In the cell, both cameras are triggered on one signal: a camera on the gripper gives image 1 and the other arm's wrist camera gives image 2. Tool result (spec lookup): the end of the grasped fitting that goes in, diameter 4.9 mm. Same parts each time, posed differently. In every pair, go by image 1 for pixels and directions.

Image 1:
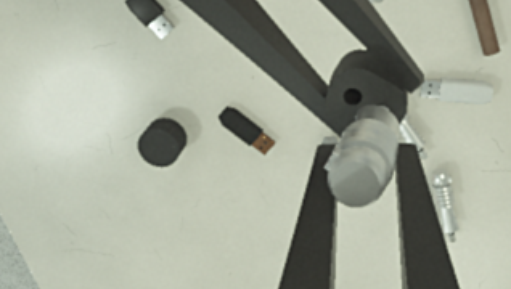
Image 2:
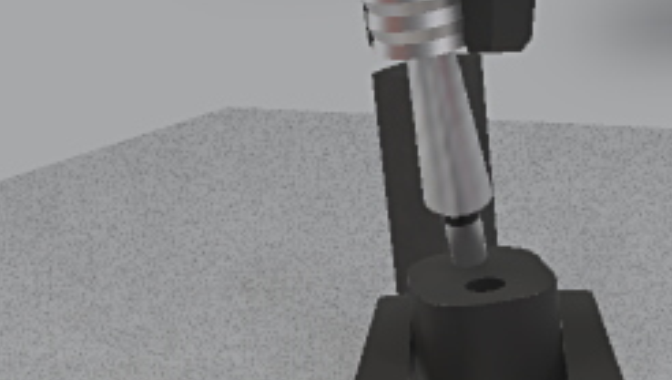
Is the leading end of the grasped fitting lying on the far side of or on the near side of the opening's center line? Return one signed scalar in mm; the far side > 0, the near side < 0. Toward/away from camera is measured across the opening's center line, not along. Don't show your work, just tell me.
4.0

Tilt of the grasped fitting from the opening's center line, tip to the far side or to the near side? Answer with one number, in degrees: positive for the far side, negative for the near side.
9

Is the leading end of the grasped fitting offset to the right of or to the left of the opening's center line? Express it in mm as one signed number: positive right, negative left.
8.6

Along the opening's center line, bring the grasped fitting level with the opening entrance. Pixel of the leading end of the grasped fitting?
(381, 113)

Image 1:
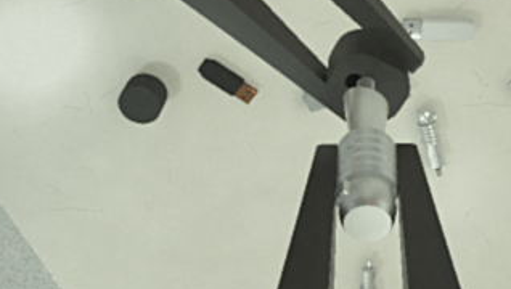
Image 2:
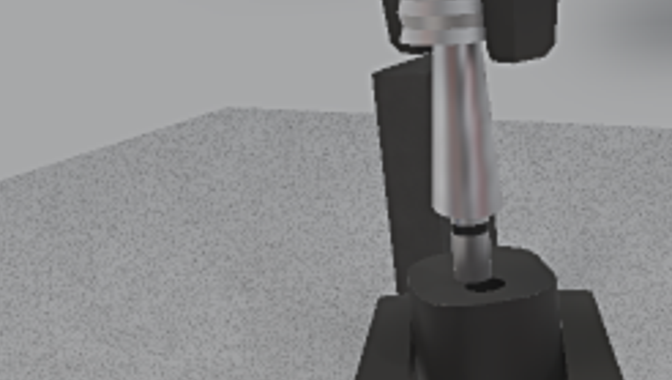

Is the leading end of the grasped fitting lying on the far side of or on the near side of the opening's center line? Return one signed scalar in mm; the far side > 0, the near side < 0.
0.7

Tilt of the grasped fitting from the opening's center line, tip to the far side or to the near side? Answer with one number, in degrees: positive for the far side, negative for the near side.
-2

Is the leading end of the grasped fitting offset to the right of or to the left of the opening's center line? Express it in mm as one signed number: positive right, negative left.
3.1

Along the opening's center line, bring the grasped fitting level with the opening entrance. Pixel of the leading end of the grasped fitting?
(365, 84)

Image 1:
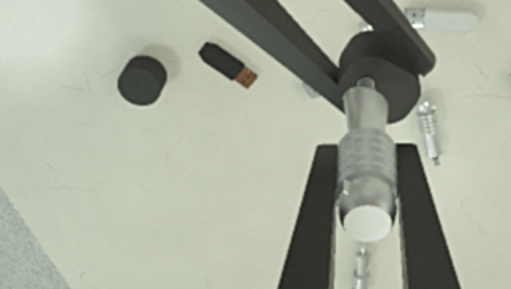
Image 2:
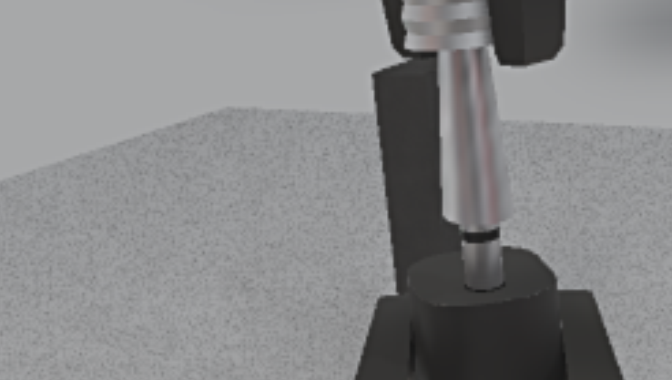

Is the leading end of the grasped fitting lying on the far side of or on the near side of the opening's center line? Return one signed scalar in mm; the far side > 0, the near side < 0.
0.0

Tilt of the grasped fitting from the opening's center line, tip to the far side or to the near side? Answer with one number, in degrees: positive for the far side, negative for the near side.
0

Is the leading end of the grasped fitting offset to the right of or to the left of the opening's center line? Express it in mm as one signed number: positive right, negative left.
0.0

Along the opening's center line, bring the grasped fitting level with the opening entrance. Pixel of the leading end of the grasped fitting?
(365, 84)
